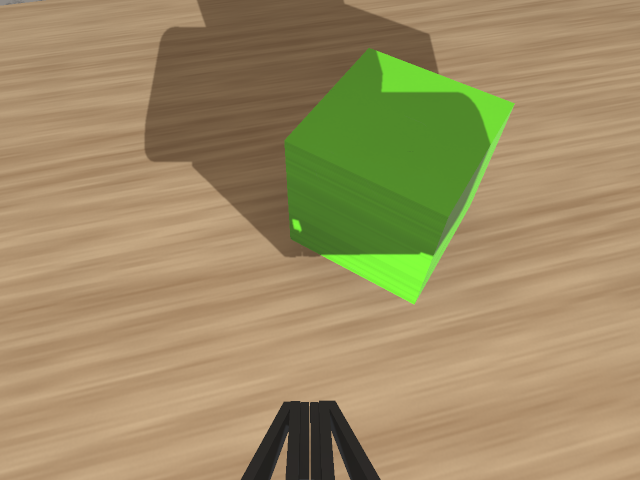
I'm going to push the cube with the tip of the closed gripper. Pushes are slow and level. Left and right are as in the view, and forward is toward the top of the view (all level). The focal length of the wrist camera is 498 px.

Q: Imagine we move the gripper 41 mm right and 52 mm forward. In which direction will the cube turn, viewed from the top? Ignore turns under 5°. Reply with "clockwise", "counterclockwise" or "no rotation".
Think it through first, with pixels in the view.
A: The push goes from (309, 408) to (454, 225).
In the view, it goes mostly up.
The center of mass is at (391, 177). Projected to the push's height, it's at (395, 162).
The push's line passes right of the center of mass.
Pushing up, right of the center of mass, turns it counterclockwise.
Answer: counterclockwise

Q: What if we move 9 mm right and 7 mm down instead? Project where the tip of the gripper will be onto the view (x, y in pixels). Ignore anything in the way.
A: (346, 416)

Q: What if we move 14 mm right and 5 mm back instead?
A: (373, 431)

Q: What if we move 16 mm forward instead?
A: (310, 341)
